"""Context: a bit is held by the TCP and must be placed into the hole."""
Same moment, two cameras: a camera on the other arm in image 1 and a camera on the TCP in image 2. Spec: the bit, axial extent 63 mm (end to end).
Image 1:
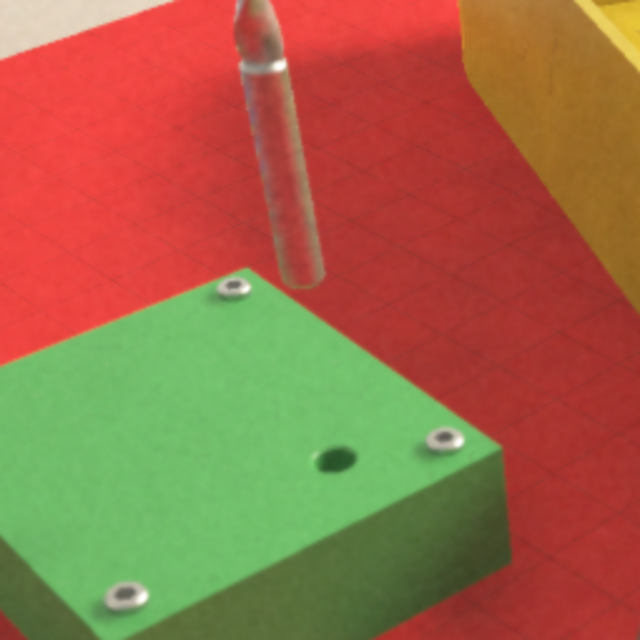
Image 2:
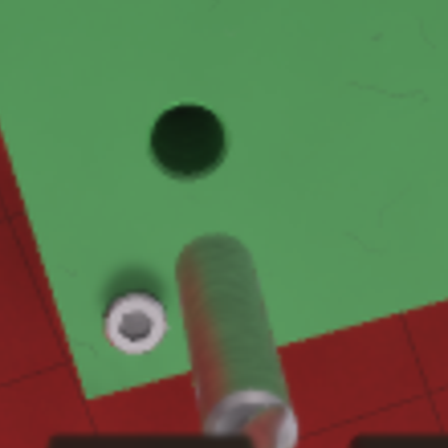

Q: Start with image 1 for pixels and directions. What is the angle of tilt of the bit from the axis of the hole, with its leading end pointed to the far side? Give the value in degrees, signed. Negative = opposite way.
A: 0.2
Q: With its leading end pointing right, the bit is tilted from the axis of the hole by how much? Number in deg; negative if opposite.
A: 1.0
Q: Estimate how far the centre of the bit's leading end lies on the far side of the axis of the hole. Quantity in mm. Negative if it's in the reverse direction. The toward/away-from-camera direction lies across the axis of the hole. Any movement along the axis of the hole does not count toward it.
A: 0
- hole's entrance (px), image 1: [334, 459]
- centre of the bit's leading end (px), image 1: [303, 279]
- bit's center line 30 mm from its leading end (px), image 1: [259, 46]
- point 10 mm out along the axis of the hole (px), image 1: [323, 397]
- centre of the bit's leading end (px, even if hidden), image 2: [214, 268]
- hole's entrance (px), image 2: [187, 140]
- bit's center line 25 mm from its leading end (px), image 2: [245, 412]
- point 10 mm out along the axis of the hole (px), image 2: [196, 183]
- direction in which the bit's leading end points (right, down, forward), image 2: [0.00, -0.40, 0.92]
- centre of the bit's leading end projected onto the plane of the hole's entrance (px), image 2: [187, 140]
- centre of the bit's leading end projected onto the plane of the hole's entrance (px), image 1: [334, 459]
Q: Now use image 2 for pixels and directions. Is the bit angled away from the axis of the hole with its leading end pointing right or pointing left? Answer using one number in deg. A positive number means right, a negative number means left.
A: -0.3
